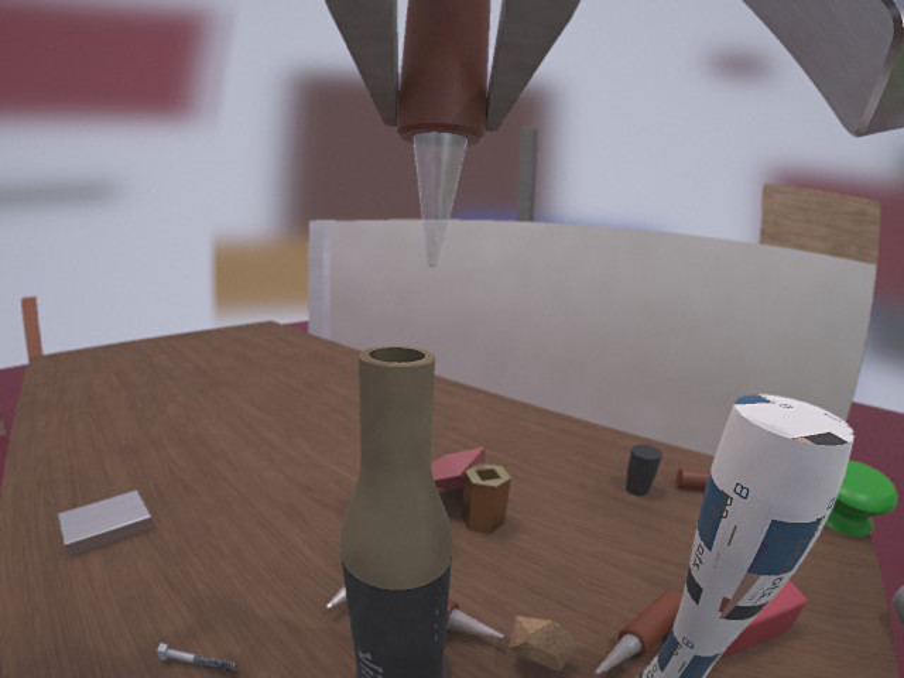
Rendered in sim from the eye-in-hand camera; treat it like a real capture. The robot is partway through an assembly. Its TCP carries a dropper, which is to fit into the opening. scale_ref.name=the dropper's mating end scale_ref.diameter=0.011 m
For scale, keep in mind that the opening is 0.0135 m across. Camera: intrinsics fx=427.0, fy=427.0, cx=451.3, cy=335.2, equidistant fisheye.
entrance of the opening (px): (397, 354)
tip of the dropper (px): (433, 265)
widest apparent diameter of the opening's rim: 56 px
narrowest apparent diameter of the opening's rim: 15 px
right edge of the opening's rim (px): (425, 355)
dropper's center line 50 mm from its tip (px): (446, 36)
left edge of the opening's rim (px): (369, 353)
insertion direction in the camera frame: [-0.05, 0.97, 0.22]
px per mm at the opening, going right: 4.2
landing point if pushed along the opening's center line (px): (428, 369)
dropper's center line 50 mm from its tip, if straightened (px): (446, 37)
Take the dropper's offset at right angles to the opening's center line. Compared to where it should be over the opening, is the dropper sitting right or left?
right
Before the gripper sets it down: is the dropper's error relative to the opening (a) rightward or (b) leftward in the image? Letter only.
a
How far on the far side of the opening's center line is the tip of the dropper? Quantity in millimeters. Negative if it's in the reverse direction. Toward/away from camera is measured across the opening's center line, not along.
-11.4
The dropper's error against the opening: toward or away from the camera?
Toward
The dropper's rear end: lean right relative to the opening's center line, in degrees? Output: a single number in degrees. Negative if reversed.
0
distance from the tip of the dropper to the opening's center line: 13.5 mm
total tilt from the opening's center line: 0 degrees
